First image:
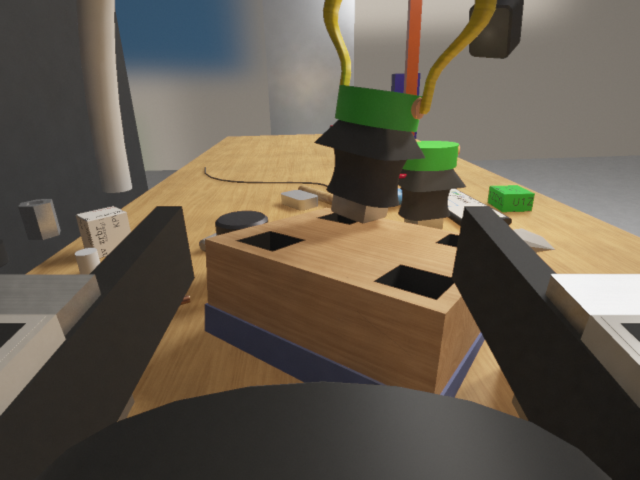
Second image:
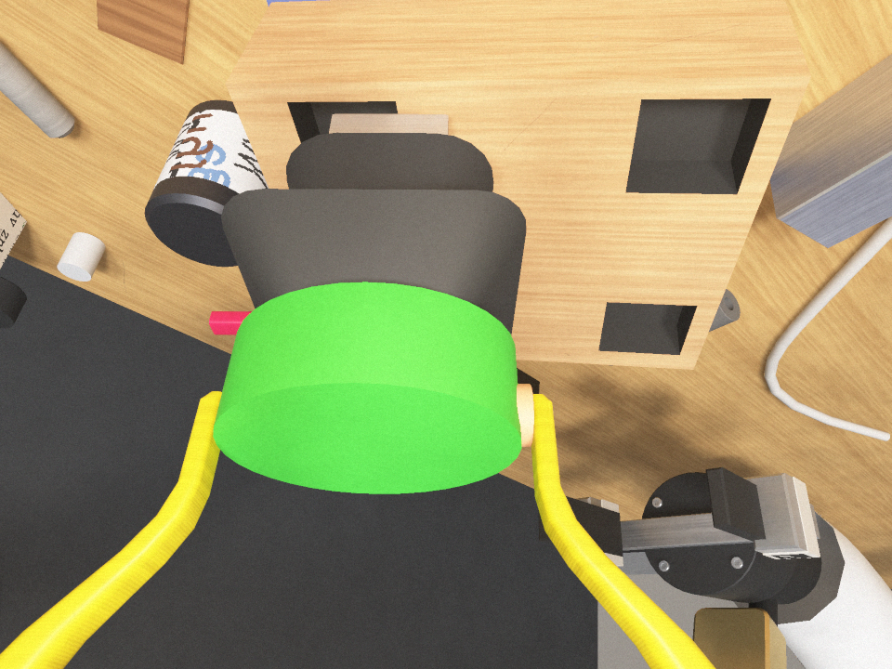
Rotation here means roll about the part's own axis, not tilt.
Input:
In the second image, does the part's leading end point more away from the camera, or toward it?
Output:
away
